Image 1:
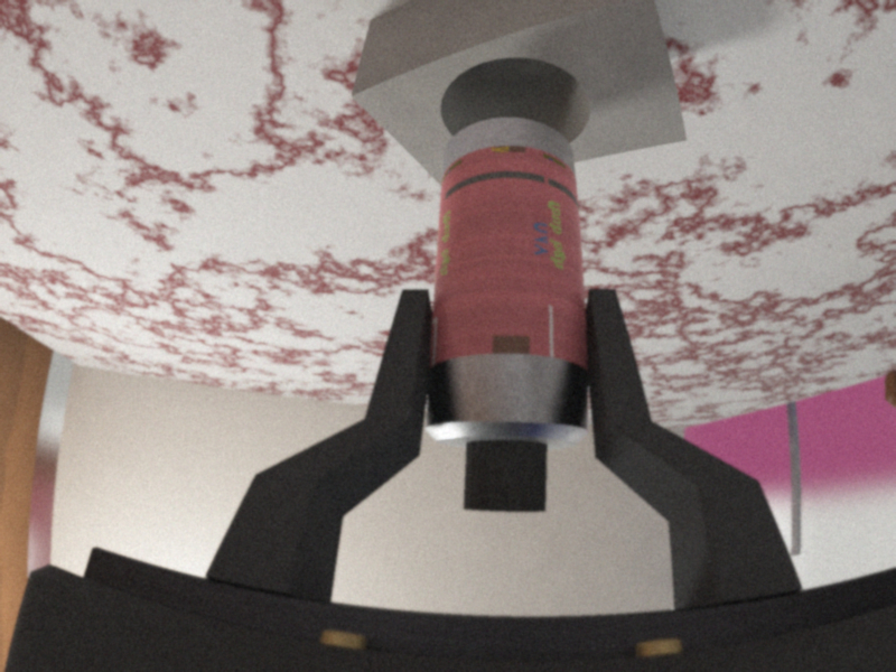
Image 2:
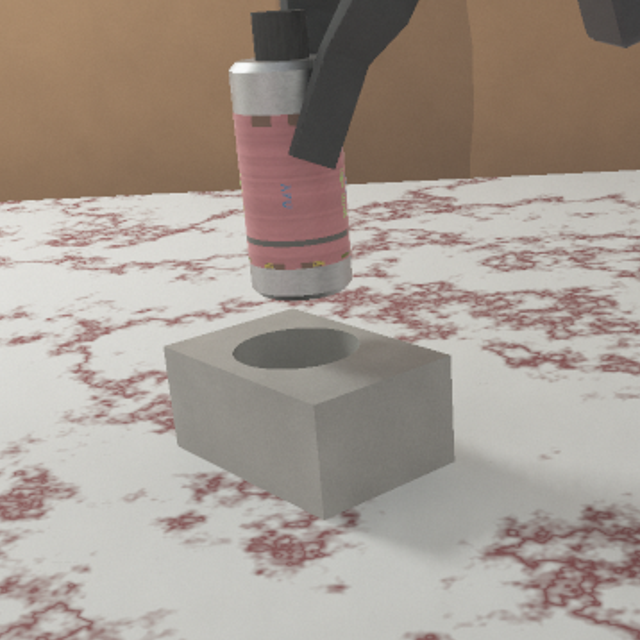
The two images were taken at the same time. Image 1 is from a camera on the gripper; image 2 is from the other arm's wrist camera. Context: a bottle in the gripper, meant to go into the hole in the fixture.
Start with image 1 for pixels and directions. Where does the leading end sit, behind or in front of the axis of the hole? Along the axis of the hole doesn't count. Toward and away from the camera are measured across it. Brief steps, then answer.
Image 1: leading end at (508, 154), hole at (515, 113)
Image 2: leading end at (302, 288), hole at (296, 347)
Let g be the gap along the axis, d the offset away from image 1's camera, and s the offset to the right in image 1
s ≈ -1.9 mm
In image 1 it looks 9.5 mm out along the axis: 0.72 g + 0.69 d + 0.01 s = 9.5
In image 2 it looks 17.0 mm out along the axis: 0.95 g - 0.07 d - 0.31 s = 17.0
Solving: g = 17.0 mm, d = -3.9 mm
Answer: in front

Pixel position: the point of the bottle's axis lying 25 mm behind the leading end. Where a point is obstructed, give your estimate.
(509, 250)

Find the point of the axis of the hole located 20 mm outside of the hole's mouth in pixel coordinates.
(517, 175)

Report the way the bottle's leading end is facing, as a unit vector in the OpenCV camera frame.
[0.05, -0.95, 0.31]

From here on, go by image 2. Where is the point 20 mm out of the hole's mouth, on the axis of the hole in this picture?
(290, 281)

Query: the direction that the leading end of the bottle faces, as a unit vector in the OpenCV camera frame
[0.06, 0.92, 0.40]

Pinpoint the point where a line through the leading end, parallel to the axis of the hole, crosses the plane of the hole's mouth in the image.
(307, 343)

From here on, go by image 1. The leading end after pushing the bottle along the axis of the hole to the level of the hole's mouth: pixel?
(507, 102)

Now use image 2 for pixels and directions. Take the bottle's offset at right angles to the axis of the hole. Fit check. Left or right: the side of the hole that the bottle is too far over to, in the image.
Right

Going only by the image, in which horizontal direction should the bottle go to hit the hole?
Leftward
